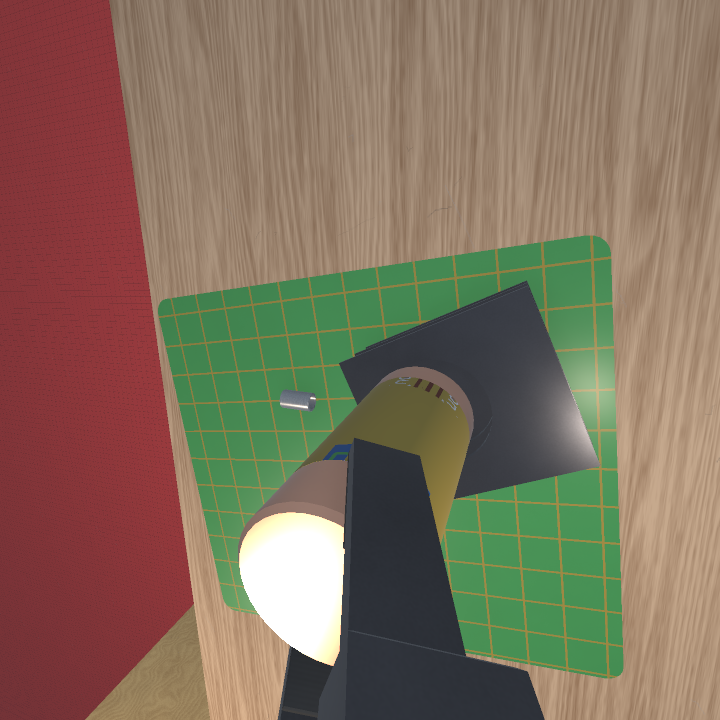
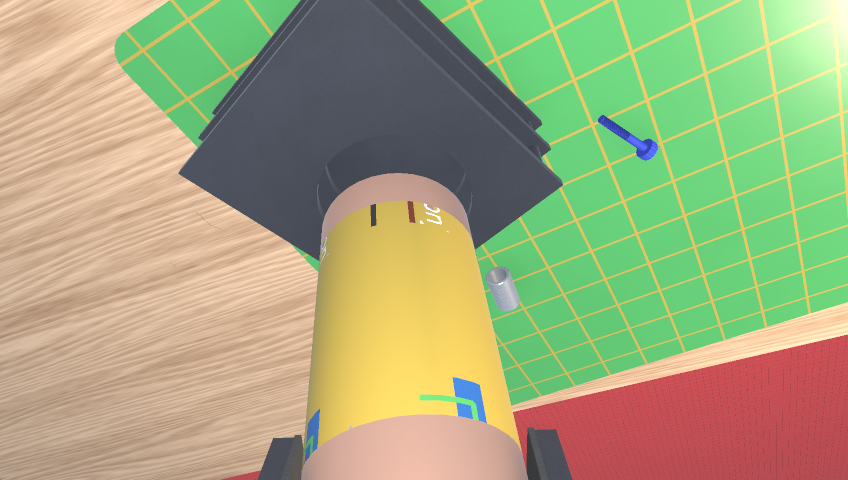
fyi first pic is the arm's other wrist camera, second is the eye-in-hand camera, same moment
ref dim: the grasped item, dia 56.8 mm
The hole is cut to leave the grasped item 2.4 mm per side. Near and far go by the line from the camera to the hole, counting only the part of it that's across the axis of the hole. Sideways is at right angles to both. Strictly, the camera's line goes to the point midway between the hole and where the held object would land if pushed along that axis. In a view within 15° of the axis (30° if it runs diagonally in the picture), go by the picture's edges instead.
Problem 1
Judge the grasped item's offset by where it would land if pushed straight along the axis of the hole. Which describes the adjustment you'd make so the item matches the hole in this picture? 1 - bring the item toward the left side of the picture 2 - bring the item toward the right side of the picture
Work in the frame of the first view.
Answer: 2
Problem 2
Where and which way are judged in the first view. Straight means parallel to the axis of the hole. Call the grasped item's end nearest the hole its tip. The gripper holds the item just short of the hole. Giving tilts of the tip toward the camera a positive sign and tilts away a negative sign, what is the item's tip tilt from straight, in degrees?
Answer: +4.0°
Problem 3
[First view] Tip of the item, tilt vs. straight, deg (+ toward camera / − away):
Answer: 4.0°
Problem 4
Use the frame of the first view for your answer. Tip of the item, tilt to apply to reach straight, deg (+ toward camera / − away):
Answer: -4.0°
